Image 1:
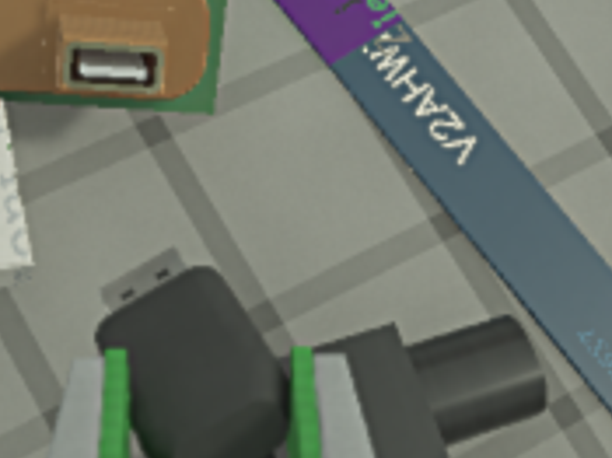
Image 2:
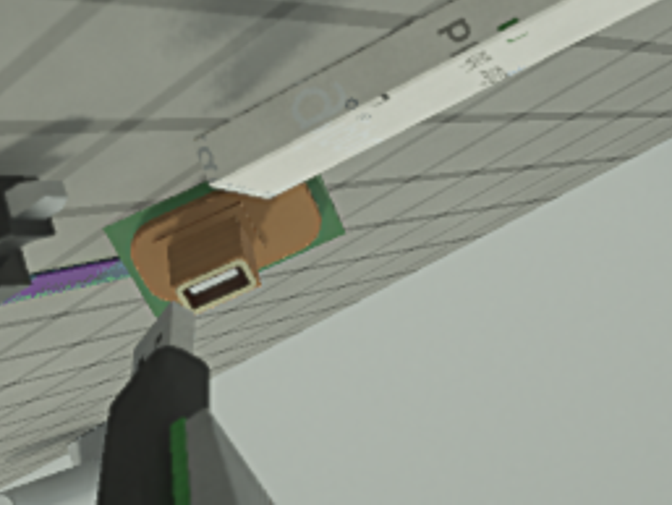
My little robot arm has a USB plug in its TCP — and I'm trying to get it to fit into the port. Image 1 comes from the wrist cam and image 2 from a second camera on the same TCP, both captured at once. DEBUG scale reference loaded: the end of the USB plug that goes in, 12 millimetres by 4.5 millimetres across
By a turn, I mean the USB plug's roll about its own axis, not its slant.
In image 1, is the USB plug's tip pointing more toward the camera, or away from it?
away
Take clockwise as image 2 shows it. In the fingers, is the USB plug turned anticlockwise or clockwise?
anticlockwise
